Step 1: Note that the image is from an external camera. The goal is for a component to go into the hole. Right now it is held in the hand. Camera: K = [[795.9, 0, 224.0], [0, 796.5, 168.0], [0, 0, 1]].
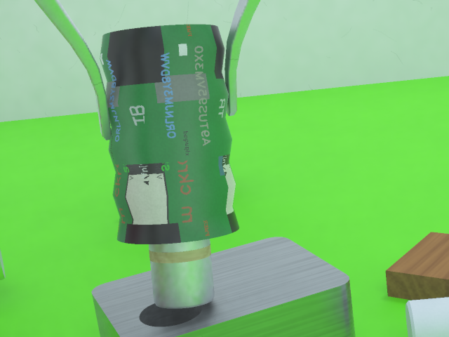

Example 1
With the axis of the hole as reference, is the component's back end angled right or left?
Right

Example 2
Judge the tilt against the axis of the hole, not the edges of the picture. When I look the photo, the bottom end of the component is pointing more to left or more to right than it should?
left

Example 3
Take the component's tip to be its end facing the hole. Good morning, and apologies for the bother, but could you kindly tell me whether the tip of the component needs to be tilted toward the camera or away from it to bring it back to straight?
Away

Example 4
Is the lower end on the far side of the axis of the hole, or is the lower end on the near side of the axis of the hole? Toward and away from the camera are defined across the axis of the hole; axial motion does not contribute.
Far side

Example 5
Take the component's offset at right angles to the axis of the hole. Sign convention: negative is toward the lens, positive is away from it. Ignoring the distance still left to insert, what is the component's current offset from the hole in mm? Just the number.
2.6

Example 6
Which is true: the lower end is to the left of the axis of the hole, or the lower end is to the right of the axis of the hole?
Right

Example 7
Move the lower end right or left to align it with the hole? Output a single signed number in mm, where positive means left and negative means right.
5.5
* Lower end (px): (184, 300)
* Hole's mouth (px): (170, 311)
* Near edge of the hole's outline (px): (172, 325)
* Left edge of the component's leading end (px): (155, 303)
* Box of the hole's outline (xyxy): [139, 297, 202, 326]
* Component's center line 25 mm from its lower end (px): (178, 233)
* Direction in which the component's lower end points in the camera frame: [0.08, 0.99, 0.08]
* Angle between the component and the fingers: 29 degrees
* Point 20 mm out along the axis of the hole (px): (162, 261)
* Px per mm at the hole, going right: 2.8
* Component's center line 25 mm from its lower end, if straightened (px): (174, 237)
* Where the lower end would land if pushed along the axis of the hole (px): (185, 306)
